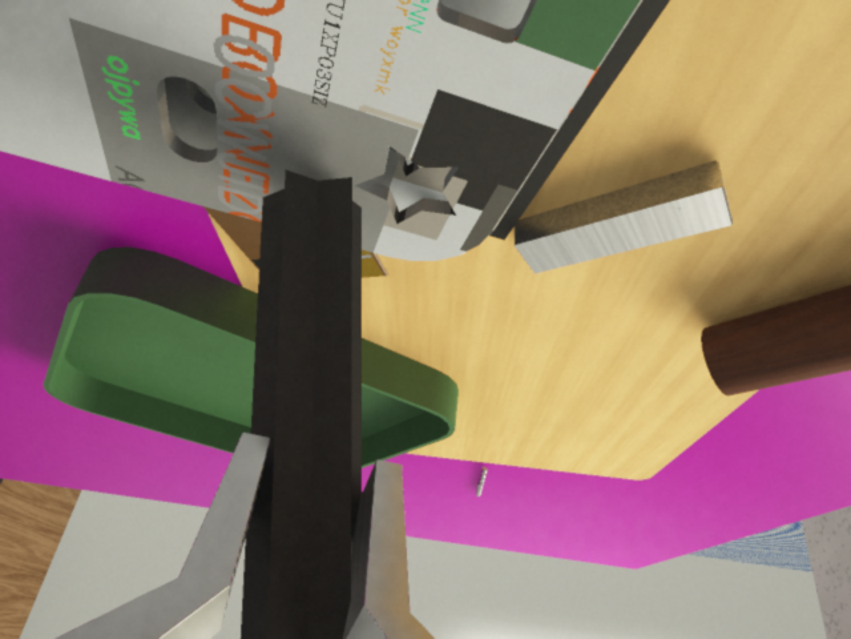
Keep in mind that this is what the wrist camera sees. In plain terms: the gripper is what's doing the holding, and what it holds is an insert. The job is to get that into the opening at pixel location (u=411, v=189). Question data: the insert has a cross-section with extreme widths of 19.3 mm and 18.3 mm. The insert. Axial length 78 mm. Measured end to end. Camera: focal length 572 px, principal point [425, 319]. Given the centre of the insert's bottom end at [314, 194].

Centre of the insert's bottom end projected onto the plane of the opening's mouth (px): [319, 177]
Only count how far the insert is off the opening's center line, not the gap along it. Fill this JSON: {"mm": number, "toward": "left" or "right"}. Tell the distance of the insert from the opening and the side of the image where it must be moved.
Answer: {"mm": 17.9, "toward": "right"}
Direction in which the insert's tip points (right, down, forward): [-0.03, -0.96, 0.28]
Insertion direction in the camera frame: [0.11, -0.85, 0.51]
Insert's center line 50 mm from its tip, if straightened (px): [242, 444]
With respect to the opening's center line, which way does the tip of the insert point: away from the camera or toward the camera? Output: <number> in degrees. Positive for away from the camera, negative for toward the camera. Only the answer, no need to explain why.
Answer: -13
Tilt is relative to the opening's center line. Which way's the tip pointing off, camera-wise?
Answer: Toward the camera.
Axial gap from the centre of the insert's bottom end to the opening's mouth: 4.6 mm
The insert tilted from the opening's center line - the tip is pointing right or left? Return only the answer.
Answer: Left
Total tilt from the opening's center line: 17 degrees
